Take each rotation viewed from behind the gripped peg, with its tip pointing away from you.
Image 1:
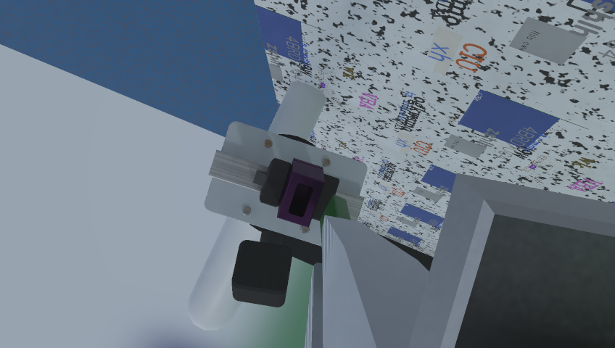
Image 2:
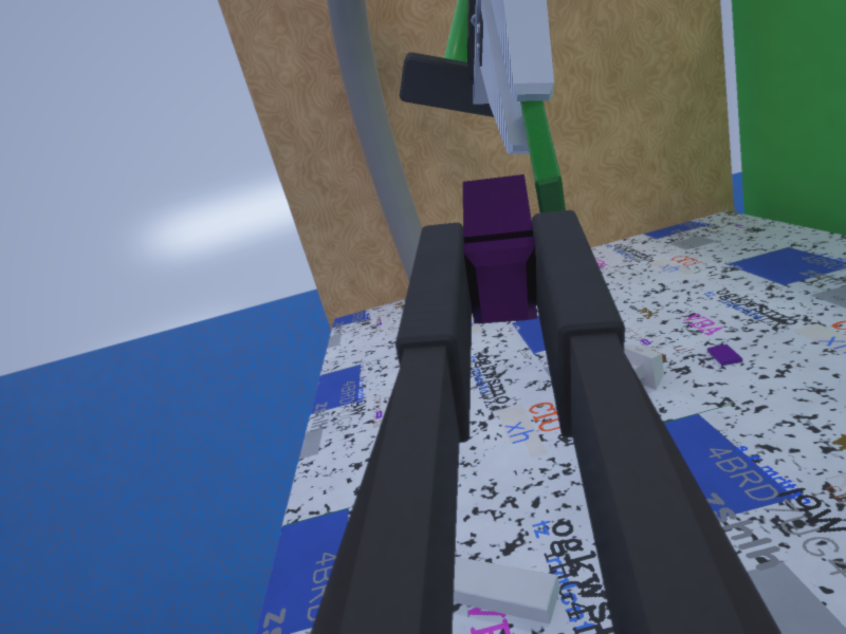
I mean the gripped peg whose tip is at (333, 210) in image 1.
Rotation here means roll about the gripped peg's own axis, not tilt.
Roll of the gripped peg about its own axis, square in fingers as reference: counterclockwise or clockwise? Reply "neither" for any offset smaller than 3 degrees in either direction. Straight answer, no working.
clockwise
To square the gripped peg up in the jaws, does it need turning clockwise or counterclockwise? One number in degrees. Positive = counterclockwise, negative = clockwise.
14.3
